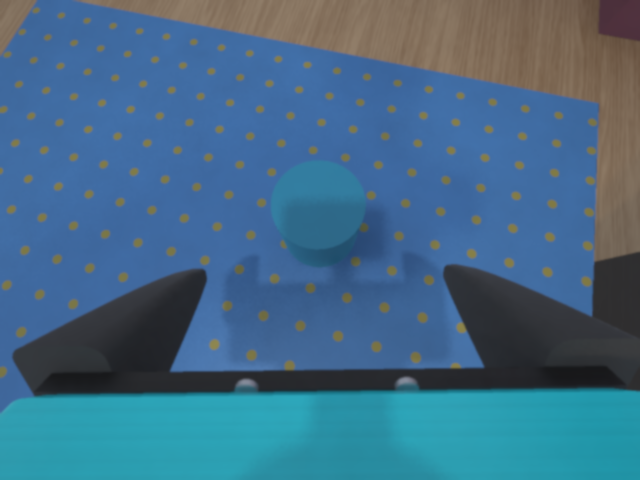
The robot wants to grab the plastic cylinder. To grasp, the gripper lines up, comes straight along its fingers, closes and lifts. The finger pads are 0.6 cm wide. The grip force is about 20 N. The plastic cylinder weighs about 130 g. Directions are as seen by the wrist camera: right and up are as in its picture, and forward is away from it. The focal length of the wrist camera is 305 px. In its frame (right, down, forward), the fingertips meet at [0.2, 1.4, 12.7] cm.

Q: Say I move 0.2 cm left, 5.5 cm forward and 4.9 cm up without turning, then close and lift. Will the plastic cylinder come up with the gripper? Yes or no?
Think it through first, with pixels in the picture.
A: Open fingertips: [237, 183] and [403, 180]
Their height above the table: 6.0 cm
Way in: clear.
The fingers overlap it by 0.1 cm from their tips.
They meet a corner or a slope.
That's too steep for friction to hold.
Answer: No

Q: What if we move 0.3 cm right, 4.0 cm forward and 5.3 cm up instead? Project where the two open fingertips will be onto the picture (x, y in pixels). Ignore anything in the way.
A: [239, 170] and [420, 166]

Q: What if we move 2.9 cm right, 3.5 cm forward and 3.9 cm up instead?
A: [286, 194] and [472, 190]

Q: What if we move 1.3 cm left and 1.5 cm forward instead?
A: [190, 271] and [402, 267]

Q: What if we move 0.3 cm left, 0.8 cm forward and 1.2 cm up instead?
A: [206, 246] and [429, 242]

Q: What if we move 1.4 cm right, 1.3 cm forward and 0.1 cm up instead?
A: [246, 269] and [461, 266]

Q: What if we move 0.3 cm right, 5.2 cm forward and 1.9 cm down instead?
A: [244, 296] and [412, 293]

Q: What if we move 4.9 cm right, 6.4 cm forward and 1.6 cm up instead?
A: [322, 237] and [480, 234]
